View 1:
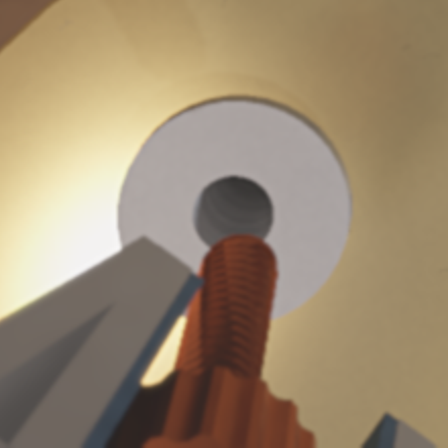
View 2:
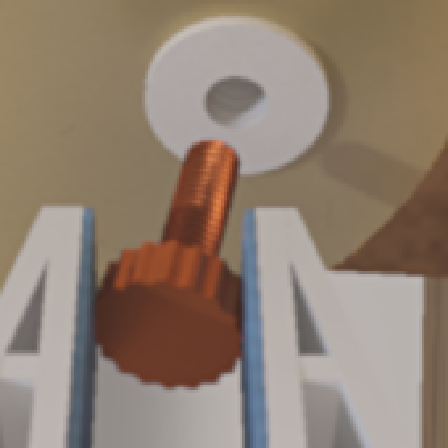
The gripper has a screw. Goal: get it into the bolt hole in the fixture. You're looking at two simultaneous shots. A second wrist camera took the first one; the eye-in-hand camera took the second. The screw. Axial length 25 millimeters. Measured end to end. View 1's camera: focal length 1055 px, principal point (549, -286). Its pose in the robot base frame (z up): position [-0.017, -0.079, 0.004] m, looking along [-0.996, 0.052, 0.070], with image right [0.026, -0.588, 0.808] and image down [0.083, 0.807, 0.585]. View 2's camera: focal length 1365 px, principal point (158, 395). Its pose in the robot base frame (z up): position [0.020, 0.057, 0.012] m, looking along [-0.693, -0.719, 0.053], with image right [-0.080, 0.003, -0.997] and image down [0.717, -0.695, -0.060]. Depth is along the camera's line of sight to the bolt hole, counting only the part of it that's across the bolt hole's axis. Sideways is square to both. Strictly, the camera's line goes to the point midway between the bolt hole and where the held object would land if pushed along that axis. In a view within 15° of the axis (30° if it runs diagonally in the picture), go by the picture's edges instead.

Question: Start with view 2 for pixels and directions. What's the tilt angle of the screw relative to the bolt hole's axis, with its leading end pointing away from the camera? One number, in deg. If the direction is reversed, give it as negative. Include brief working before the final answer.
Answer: Leading end at (213, 160)
20 mm back along its center line: (176, 297)
If it were straight, that would be at (201, 299)
The difference has a component of 1.4 px away from the camera
At about 7.62 px/mm, that's 1.4 / 7.62 = 0.2 mm
Its back end leans asin(0.2 / 20) = 1° that way, so its leading end points toward the camera
So: -1
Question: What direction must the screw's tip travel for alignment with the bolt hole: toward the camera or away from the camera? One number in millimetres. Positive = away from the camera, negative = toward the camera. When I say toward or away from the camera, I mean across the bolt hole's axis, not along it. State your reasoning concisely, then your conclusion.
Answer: View 2: leading end at (213, 160), bolt hole at (236, 103)
View 1: leading end at (239, 268), bolt hole at (233, 215)
Let g be the gap along the axis, d the offset away from view 2's camera, and s the offset to the right in view 2
s ≈ -1.9 mm
In view 2 it looks 5.8 mm out along the axis: 0.6 g + 0.8 d + 0.01 s = 5.8
In view 1 it looks 3.1 mm out along the axis: 0.49 g - 0.85 d - 0.18 s = 3.1
Solving: g = 7.9 mm, d = 1.3 mm
So: -1.3
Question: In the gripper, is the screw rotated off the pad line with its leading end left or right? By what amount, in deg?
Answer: 11 deg right
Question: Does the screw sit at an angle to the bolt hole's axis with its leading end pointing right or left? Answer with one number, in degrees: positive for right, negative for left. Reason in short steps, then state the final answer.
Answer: Leading end at (213, 160)
20 mm back along its center line: (176, 297)
If it were straight, that would be at (201, 299)
The difference has a component of 25.1 px left
At about 10.78 px/mm, that's 25.1 / 10.78 = 2.3 mm
Its back end leans asin(2.3 / 20) = 7° that way, so its leading end points right
So: 7
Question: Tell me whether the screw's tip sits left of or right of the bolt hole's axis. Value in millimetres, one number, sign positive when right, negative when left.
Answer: -1.9
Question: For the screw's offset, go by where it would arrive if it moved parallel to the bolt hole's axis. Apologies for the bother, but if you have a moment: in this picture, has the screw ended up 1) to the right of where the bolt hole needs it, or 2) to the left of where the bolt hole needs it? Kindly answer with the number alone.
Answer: 2
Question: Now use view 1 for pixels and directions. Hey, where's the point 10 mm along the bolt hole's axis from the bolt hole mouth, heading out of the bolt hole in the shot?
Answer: (200, 284)
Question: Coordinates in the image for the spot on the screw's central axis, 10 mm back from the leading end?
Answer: (220, 360)
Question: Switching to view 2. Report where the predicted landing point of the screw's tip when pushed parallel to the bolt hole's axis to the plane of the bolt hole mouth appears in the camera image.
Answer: (217, 112)
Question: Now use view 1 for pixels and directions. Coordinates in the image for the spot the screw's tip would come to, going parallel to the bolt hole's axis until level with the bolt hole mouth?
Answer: (261, 215)
